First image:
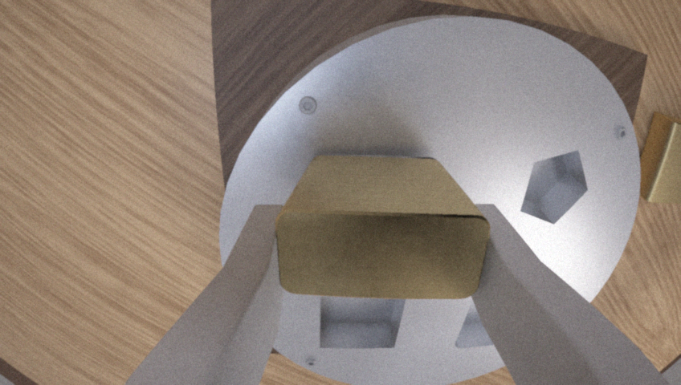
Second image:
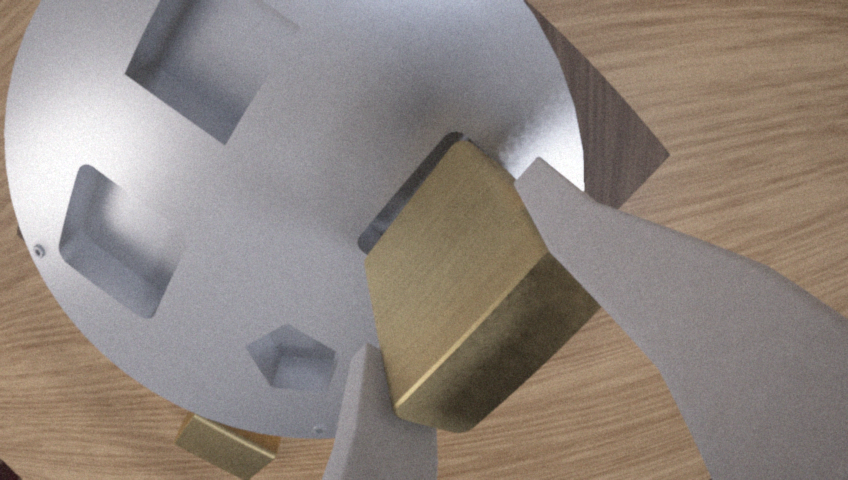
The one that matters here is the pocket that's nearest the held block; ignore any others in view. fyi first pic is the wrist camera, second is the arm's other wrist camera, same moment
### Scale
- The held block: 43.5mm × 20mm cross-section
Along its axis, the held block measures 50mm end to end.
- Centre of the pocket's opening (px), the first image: [375, 182]
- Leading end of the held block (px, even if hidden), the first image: [376, 186]
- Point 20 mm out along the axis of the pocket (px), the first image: [382, 213]
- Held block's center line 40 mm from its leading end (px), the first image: [381, 238]
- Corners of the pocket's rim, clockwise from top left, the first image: [312, 153], [441, 157], [432, 209], [312, 206]
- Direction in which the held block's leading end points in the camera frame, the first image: [0.08, -0.31, 0.95]
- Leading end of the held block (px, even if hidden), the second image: [436, 221]
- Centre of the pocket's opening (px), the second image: [429, 210]
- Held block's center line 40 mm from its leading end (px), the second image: [486, 321]
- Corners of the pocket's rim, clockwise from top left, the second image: [453, 125], [512, 174], [409, 282], [352, 244]
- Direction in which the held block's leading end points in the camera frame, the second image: [-0.19, -0.51, 0.84]
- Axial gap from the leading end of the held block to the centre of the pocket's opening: 0.0056 m
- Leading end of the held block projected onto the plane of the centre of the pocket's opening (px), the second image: [435, 212]
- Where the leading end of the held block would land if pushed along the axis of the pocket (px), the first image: [374, 178]
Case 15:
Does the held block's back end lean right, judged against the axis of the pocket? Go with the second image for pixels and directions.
Yes
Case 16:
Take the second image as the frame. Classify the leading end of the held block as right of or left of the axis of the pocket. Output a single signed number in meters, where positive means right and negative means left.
+0.0016
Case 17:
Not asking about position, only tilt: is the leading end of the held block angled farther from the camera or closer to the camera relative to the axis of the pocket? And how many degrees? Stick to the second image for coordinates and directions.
Closer, 3°
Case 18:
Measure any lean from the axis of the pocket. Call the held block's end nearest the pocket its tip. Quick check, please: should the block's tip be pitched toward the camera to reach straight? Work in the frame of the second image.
No
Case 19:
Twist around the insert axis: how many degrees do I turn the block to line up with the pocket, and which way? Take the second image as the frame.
2°, clockwise
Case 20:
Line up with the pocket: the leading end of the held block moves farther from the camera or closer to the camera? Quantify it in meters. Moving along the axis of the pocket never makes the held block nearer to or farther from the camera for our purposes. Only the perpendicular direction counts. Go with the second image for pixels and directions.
Closer, 0.0006 m
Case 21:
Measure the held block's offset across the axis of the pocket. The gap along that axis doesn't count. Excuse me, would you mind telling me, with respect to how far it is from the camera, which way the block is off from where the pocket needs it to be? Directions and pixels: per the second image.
Too far from the camera
